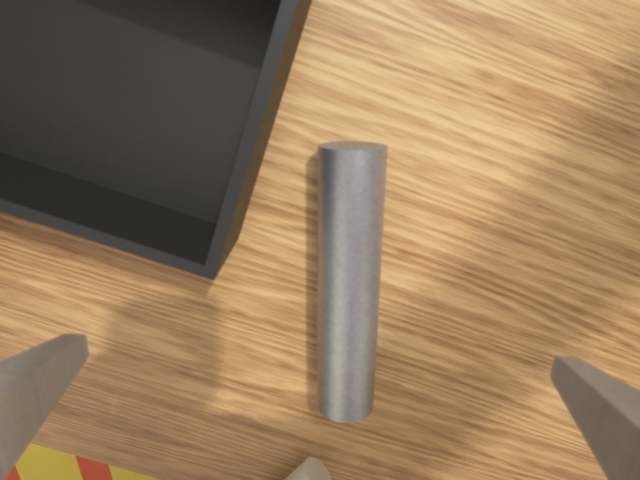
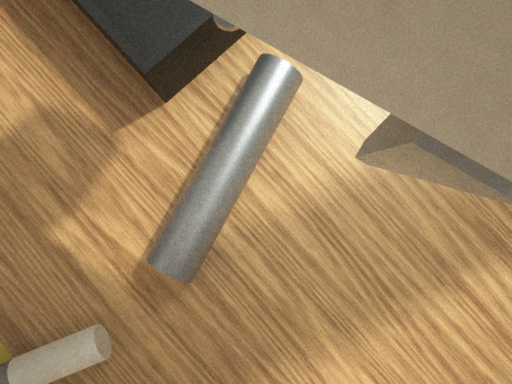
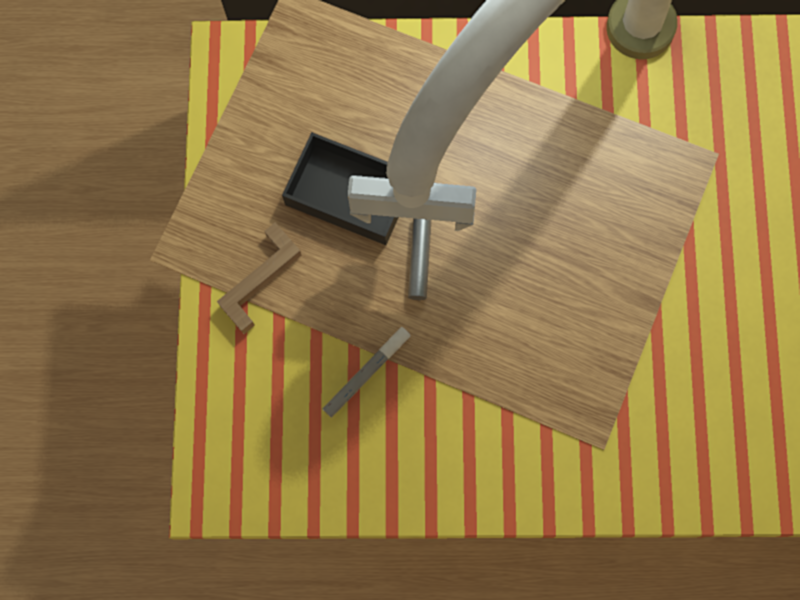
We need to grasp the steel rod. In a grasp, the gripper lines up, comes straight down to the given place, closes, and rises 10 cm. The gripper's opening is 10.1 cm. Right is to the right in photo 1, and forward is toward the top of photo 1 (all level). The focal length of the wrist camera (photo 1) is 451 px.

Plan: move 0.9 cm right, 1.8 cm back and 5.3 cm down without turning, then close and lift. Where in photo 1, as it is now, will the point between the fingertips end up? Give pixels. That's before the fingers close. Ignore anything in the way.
[349, 312]

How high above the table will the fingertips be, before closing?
3.1 cm

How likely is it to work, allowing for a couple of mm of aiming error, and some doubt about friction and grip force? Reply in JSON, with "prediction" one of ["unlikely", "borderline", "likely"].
{"prediction": "unlikely"}

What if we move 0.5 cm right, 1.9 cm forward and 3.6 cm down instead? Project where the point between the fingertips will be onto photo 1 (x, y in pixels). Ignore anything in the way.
[339, 222]

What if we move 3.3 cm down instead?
[321, 288]

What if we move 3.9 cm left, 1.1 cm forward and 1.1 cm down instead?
[153, 287]

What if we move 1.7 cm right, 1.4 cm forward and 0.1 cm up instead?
[402, 299]

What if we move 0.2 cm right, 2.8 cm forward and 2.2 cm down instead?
[330, 204]

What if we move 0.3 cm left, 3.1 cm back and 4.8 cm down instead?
[312, 352]

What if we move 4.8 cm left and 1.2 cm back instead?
[108, 397]
